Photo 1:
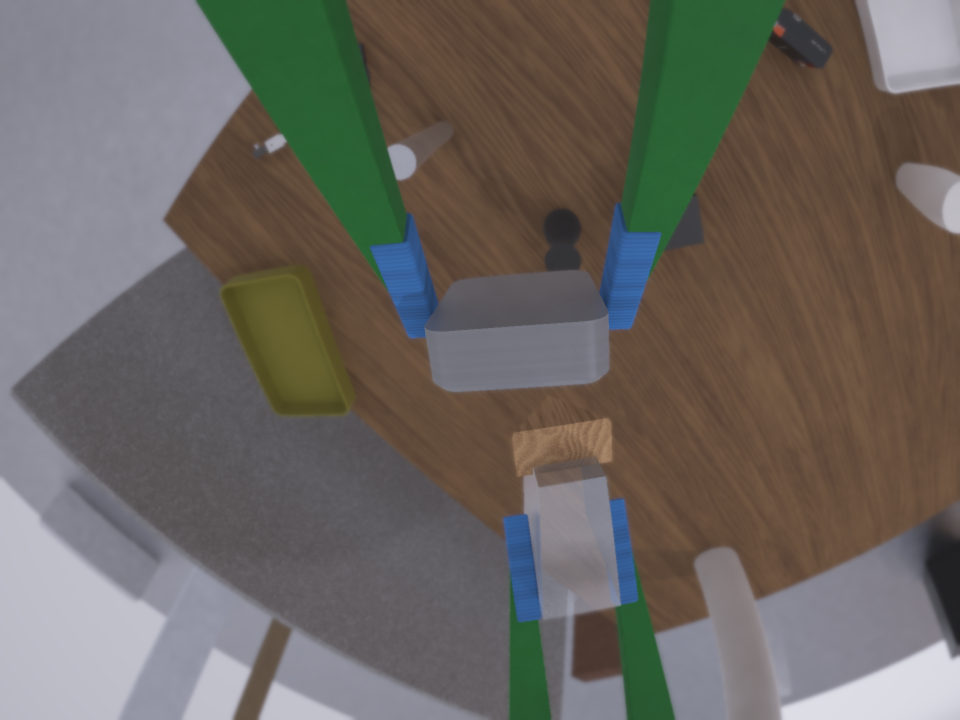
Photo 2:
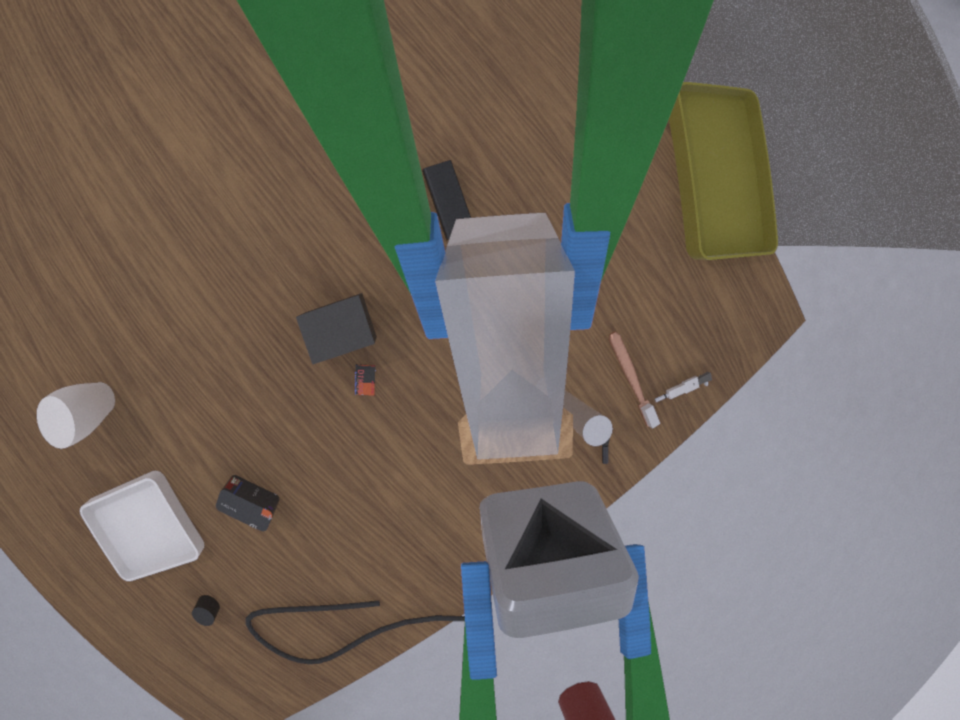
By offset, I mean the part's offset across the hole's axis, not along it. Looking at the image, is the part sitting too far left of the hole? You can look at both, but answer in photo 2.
Yes
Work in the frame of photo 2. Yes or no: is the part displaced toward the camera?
No
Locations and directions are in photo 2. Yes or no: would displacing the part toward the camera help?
Yes
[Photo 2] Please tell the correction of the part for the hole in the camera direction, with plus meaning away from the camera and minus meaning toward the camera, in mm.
-13 mm
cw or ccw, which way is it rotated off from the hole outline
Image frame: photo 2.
cw
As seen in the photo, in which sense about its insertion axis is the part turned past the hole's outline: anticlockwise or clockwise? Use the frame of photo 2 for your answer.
clockwise
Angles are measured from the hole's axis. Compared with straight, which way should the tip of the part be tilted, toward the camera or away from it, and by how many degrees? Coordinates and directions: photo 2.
Toward the camera, 4°
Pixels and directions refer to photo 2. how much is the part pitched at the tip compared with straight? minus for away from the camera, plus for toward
-4°
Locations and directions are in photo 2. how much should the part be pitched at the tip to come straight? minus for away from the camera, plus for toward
+4°
